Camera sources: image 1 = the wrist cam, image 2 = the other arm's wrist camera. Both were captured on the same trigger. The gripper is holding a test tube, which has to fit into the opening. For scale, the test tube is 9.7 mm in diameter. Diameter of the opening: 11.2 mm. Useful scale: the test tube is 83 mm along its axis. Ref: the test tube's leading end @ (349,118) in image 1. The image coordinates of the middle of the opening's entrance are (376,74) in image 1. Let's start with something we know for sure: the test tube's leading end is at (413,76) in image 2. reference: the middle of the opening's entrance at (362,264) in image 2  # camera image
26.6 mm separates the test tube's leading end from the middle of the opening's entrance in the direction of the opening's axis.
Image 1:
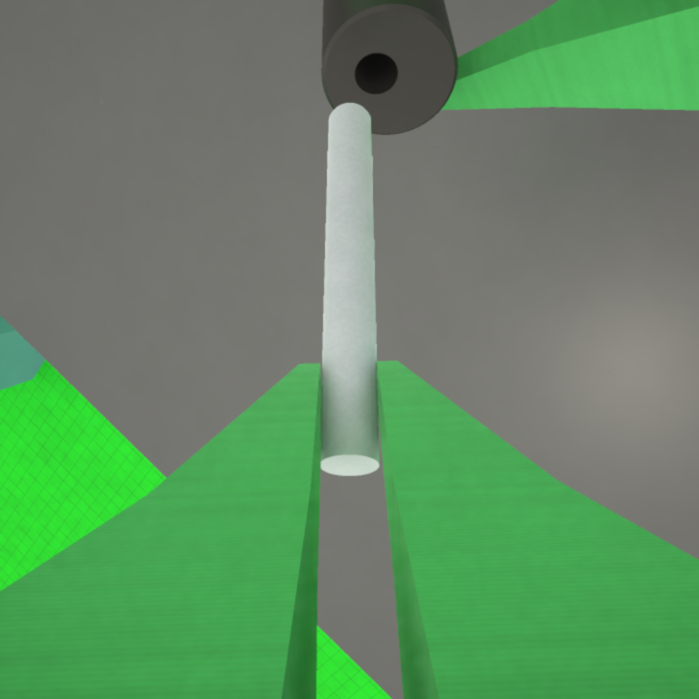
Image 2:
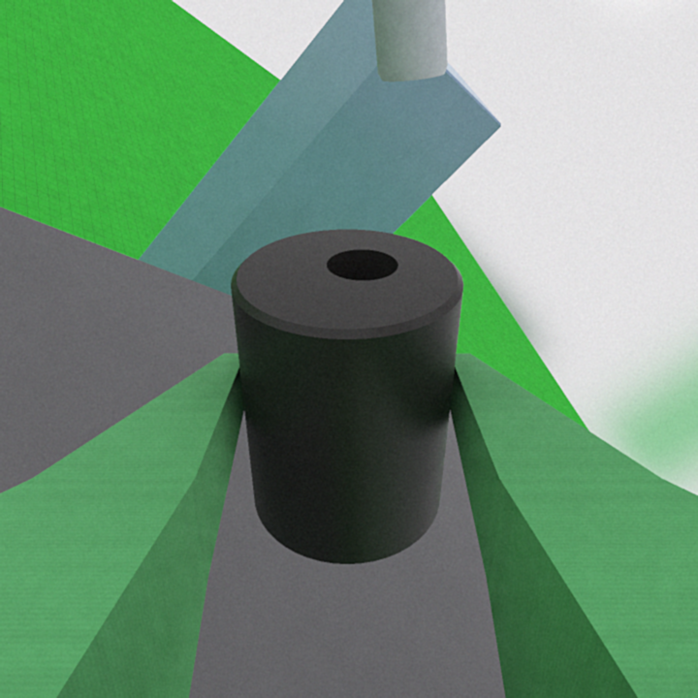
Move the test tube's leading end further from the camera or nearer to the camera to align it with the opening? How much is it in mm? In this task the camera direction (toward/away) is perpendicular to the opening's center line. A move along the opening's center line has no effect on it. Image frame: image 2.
nearer, 4.8 mm
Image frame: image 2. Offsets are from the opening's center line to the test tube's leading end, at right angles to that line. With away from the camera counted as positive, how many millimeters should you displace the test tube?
-4.8 mm
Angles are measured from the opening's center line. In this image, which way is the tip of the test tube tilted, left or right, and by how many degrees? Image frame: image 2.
Right, 6.7 degrees
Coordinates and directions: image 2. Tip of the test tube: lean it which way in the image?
Left
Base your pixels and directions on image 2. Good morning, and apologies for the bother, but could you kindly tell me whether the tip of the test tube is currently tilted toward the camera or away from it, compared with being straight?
Toward
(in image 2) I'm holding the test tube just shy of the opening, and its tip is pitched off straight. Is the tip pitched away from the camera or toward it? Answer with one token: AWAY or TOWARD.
TOWARD
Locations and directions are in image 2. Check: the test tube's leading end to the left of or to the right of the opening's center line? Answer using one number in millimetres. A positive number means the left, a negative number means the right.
-6.5
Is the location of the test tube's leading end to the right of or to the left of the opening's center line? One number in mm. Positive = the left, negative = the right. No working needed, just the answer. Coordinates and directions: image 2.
-6.5
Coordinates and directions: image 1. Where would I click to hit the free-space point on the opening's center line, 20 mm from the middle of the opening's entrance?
(379,117)
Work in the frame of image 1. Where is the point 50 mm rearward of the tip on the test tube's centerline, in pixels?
(349,299)
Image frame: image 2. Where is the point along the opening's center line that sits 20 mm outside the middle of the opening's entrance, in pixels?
(364,133)
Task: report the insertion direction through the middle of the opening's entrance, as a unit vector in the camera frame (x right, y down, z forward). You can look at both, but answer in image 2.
[0.00, 0.84, 0.54]
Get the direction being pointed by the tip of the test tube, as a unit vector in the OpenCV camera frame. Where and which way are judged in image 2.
[0.11, 0.88, 0.47]
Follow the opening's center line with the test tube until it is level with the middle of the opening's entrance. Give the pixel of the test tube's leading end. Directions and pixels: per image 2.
(403,252)
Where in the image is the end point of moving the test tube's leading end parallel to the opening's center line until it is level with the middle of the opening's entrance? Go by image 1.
(348,60)
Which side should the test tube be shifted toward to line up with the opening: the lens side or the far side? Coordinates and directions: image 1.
the far side
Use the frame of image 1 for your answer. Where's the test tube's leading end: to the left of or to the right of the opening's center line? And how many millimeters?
left, 6.9 mm
